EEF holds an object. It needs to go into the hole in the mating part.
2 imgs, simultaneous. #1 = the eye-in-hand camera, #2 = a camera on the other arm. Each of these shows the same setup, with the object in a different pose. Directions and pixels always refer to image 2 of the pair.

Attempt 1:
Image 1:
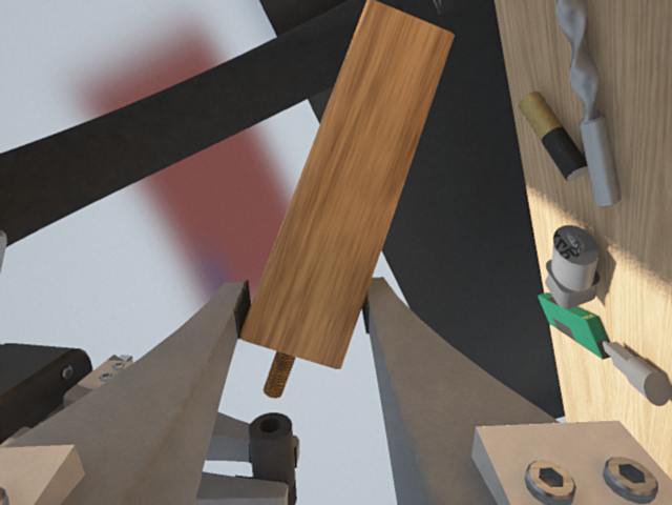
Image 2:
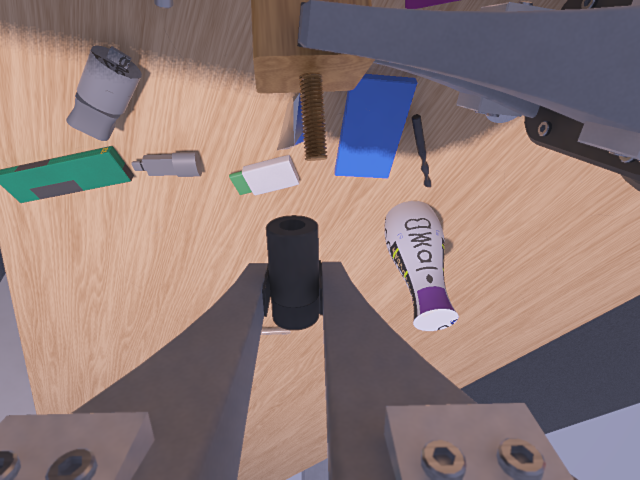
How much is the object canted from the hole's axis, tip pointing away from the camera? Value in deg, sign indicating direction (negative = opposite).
-21.2
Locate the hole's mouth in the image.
(292, 224)
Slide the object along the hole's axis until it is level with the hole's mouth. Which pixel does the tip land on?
(316, 219)

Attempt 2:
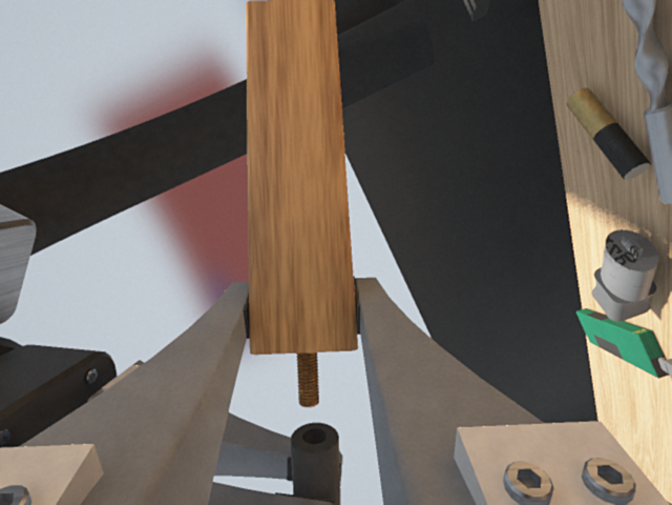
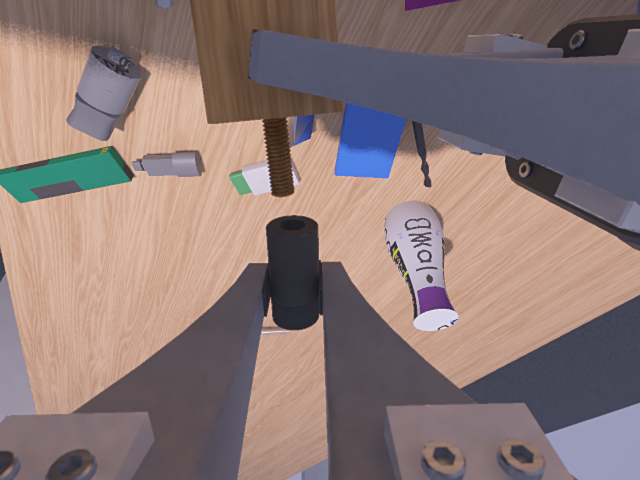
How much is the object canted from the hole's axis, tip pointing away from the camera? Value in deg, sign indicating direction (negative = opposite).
+0.4
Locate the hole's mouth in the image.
(292, 224)
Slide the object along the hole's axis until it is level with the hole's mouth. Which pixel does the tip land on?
(284, 227)
